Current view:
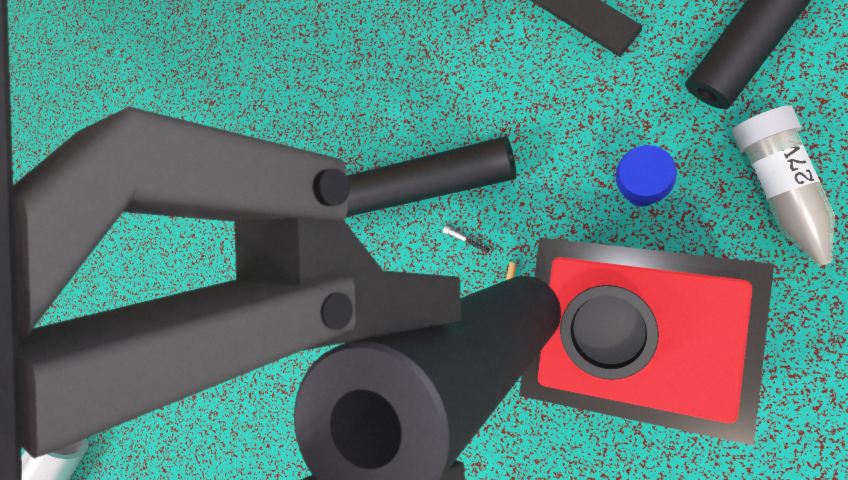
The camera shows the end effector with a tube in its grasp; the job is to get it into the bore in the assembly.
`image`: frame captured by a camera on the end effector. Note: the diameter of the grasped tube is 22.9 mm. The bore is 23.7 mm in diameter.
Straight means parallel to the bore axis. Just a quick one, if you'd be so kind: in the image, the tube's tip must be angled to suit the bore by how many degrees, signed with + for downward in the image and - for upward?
+6°
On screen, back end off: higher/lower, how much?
Lower, 6°
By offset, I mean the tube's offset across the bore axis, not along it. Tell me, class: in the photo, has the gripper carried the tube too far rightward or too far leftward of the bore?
It has carried it too far leftward.
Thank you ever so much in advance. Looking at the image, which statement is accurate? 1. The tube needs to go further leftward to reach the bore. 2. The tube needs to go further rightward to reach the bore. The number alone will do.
2
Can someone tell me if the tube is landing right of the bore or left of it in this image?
It's landing left of it.
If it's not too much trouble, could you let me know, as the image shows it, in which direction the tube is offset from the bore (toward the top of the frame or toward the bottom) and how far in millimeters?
Toward the top of the frame, 6.9 mm
